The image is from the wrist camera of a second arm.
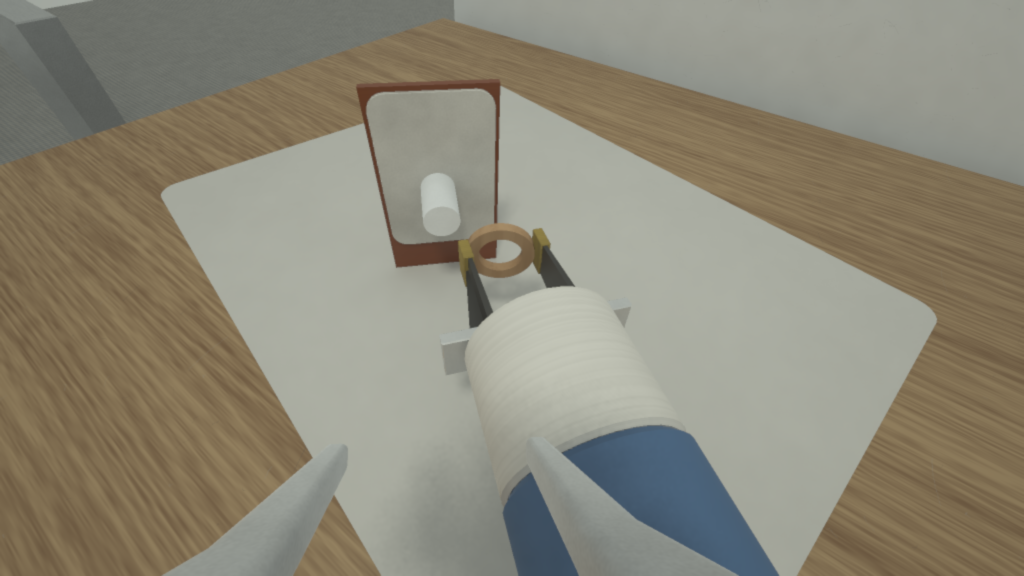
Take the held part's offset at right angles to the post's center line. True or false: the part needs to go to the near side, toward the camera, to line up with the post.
True
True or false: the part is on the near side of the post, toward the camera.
False
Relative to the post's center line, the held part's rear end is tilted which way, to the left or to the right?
Left
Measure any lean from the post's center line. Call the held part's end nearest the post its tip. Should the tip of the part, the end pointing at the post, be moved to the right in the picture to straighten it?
No
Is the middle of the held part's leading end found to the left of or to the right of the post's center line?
Right
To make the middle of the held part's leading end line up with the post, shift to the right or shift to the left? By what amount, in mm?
Left, 30.1 mm
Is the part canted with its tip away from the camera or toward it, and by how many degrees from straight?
Tip toward the camera, 2.8°
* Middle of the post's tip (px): (441,221)
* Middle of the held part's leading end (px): (500,248)
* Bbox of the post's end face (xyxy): [423, 206, 460, 236]
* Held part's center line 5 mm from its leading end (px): (500,254)
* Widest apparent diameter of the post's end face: 37 px
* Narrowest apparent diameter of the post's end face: 29 px
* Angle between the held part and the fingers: 14.4°
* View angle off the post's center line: 38.3°
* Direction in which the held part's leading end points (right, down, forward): [-0.05, -0.78, 0.62]
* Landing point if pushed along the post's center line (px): (493,223)
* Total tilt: 8.0°
